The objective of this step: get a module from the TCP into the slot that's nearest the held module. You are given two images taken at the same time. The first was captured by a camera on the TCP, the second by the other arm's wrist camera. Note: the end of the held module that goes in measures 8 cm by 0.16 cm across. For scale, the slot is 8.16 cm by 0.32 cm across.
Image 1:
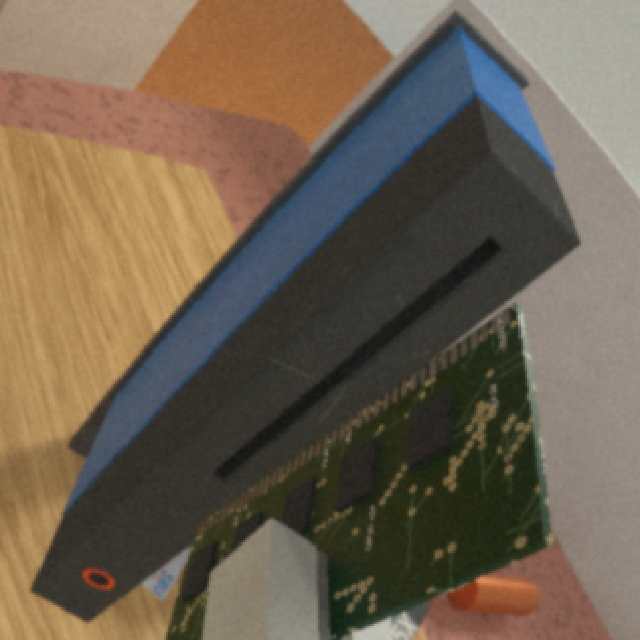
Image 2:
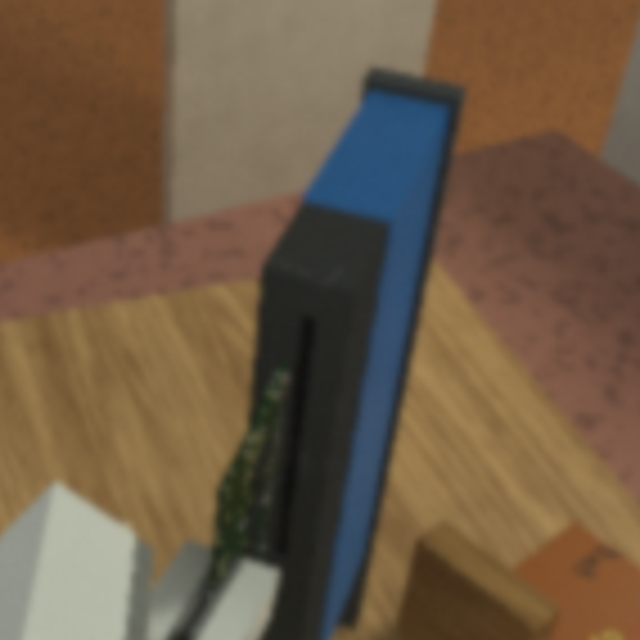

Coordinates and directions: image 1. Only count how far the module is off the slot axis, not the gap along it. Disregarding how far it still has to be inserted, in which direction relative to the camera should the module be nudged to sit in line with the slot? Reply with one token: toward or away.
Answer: away
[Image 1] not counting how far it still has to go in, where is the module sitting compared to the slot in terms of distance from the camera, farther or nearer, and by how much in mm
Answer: nearer, 2.3 mm
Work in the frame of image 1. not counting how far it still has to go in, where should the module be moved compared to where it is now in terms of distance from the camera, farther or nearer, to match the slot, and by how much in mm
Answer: farther, 2.3 mm
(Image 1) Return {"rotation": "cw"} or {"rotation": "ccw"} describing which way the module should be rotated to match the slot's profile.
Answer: {"rotation": "ccw"}
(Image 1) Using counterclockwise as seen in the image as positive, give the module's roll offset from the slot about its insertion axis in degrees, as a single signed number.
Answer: -2
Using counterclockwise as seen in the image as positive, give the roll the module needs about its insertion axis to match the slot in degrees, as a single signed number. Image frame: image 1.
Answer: 2
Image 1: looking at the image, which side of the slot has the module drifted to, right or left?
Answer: right
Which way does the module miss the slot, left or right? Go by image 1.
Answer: right
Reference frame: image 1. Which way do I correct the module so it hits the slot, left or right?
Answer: left
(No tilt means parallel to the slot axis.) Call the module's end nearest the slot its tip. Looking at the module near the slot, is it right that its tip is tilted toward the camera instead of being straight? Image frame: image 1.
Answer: Yes
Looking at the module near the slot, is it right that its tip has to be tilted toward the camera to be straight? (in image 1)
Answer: No
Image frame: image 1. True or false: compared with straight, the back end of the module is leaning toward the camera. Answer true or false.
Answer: false
